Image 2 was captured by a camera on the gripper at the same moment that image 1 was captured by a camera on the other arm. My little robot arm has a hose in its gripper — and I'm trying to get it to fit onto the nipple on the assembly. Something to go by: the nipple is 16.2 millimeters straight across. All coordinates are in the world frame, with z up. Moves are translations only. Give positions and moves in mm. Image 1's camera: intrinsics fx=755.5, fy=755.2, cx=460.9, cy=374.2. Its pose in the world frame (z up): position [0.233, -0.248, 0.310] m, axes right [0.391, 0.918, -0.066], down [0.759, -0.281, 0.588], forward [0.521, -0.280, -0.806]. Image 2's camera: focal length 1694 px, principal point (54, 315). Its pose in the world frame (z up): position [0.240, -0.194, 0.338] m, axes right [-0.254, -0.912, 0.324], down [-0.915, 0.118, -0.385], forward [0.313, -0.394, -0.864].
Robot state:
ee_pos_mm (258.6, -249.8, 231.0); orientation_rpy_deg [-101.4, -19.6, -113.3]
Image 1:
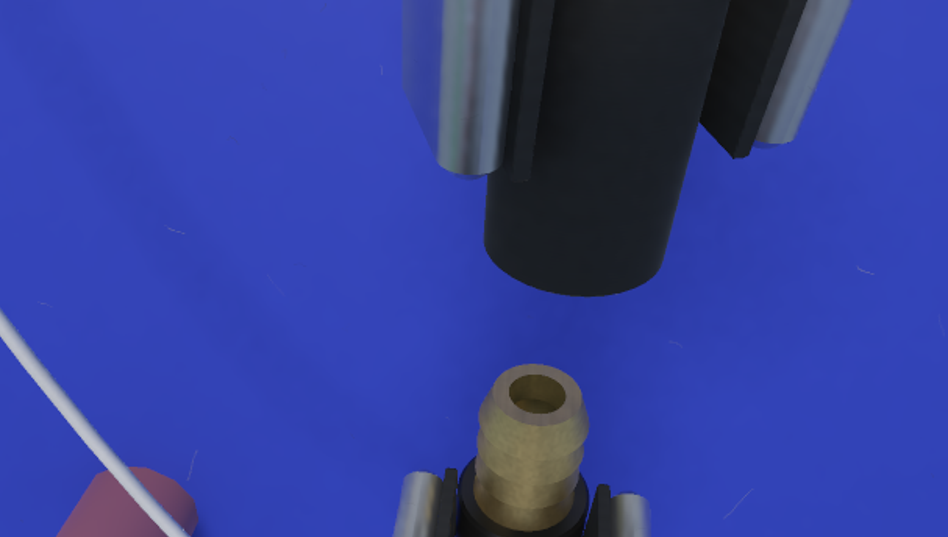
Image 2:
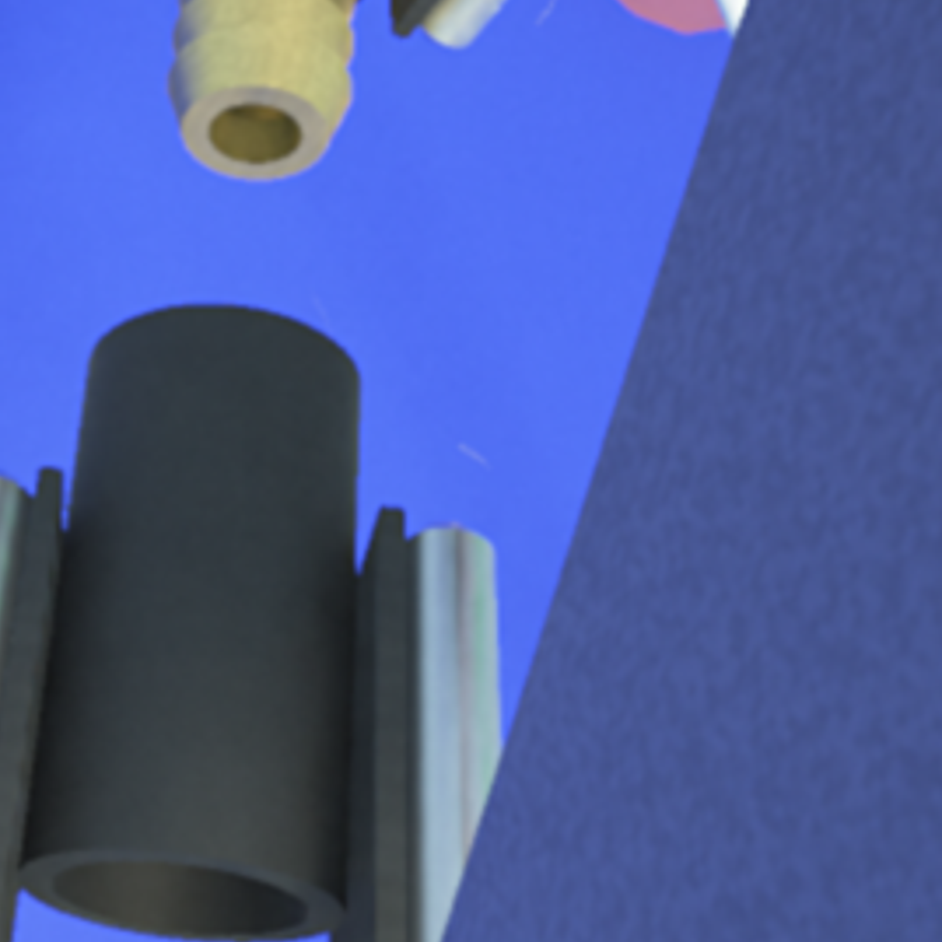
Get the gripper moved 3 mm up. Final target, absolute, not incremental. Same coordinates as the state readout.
(258.6, -249.8, 234.0)

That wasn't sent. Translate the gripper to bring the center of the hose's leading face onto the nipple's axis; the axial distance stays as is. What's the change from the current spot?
(-0.8, -1.3, -1.3)
